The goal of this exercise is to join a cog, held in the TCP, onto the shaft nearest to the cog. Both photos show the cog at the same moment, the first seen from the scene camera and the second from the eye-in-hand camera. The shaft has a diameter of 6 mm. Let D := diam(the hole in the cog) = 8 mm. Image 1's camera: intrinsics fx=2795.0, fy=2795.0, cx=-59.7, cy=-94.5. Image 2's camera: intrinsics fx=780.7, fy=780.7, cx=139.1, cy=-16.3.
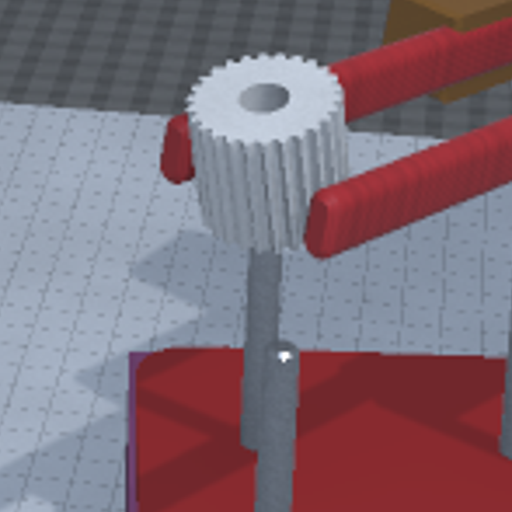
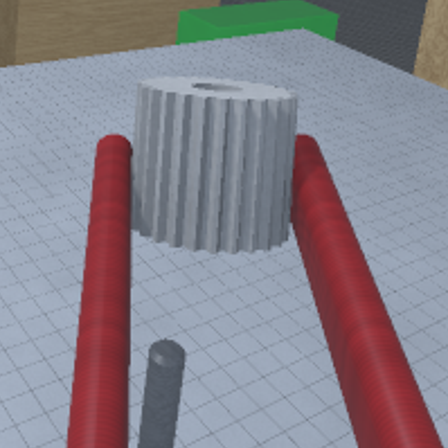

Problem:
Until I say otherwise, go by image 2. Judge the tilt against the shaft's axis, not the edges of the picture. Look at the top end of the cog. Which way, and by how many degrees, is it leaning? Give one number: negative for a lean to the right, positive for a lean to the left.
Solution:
+3.5°

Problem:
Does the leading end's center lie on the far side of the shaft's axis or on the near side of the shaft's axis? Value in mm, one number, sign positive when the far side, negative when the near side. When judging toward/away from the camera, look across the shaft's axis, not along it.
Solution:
-0.9

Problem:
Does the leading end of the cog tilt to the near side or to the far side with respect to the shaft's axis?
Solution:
near side

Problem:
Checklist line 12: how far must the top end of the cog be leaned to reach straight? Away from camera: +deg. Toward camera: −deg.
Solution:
-14.0°

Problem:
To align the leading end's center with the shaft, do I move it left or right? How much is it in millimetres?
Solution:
left, 3.6 mm
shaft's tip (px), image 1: [281, 345]
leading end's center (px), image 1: [276, 205]
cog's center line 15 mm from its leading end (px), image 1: [267, 129]
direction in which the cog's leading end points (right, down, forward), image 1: [0.15, 0.85, 0.51]
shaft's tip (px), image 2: [167, 348]
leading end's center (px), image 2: [207, 226]
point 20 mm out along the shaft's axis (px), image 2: [181, 238]
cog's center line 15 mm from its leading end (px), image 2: [214, 127]
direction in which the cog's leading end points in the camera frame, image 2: [-0.07, 1.00, 0.00]
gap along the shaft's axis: 23.4 mm
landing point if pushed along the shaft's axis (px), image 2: [190, 356]
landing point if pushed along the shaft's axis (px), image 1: [269, 335]

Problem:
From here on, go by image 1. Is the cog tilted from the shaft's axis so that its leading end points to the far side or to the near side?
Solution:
far side
